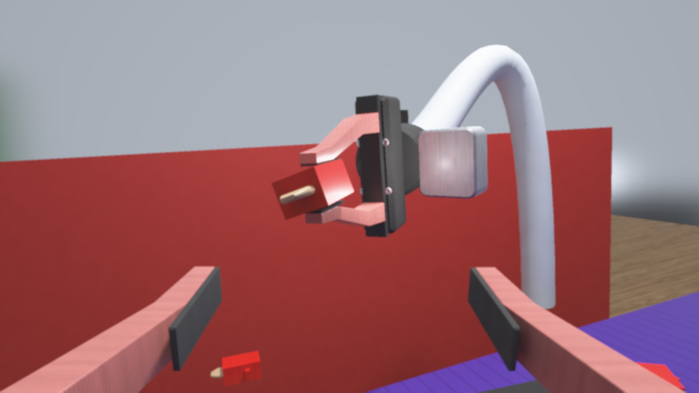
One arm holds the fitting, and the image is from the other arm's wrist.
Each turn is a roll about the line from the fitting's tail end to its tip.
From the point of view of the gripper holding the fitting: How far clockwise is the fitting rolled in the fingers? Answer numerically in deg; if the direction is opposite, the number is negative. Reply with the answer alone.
17
